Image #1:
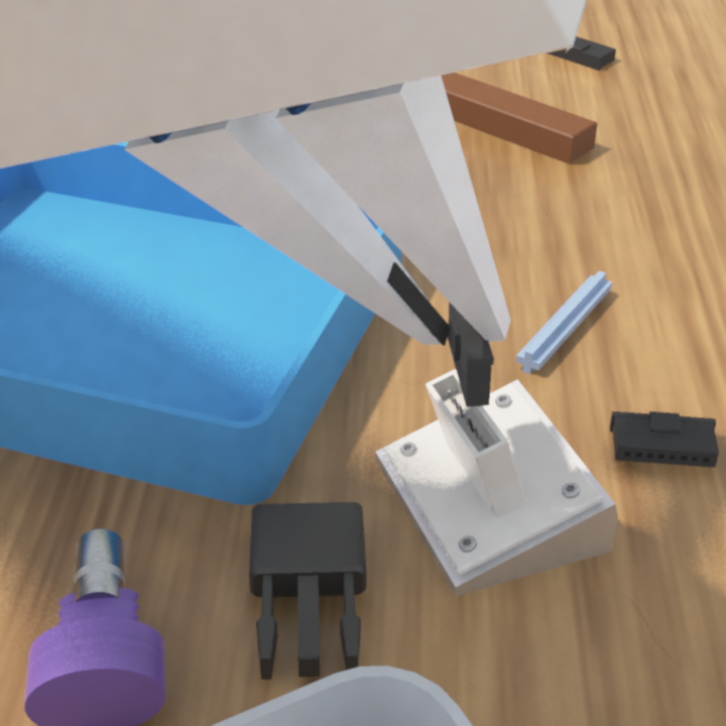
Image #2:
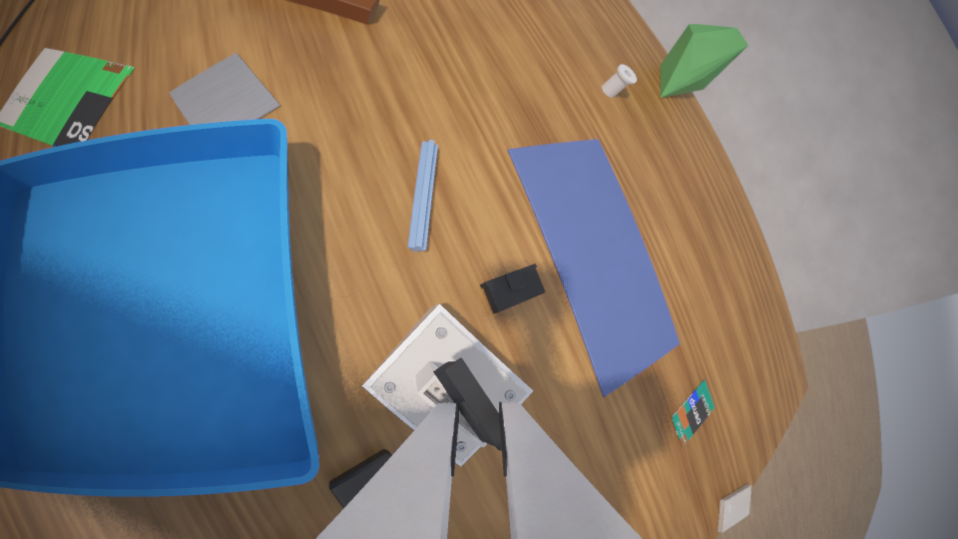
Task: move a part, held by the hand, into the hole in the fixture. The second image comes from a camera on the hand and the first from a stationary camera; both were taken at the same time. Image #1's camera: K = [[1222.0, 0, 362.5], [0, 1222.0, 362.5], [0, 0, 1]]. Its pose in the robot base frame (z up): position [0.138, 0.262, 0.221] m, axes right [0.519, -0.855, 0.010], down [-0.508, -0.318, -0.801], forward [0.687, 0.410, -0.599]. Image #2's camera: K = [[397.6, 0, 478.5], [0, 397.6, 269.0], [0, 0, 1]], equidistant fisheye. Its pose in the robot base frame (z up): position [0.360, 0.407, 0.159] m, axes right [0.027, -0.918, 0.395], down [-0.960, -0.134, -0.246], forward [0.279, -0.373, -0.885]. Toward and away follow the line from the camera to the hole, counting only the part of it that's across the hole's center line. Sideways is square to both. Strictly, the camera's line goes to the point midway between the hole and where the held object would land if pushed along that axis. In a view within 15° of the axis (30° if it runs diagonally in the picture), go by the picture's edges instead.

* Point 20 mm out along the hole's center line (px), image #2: (470,435)
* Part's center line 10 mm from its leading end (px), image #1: (469,338)
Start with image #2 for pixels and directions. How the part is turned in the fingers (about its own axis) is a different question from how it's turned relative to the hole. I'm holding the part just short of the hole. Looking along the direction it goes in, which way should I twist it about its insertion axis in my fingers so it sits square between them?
Clockwise
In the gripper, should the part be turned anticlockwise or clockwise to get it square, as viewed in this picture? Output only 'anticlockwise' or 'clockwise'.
clockwise
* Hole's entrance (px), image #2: (459,413)
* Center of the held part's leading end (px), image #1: (467,372)
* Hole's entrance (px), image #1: (465,411)
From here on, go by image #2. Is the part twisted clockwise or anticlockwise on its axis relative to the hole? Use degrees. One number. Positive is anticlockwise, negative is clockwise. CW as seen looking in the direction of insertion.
-14.9
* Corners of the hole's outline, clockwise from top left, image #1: (431,384), (453,374), (501,440), (478,452)
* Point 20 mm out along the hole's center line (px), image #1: (445,354)
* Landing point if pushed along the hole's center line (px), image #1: (474,393)
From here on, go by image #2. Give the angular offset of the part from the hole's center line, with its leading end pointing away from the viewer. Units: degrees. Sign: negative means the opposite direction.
6.9
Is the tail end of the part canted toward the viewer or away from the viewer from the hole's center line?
Toward
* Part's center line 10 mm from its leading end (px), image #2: (475,404)
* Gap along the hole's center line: 7.5 mm
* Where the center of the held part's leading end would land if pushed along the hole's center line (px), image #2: (460,395)
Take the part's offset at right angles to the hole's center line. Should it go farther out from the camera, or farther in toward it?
Farther out from the camera, 5.6 mm.
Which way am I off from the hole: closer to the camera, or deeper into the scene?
Closer to the camera.
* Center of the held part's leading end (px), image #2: (463,402)
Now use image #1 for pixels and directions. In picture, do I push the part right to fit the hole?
No
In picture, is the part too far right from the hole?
Yes
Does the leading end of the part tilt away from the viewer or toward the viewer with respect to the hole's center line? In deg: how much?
Toward, 4.2 degrees
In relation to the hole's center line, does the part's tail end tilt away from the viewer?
Yes
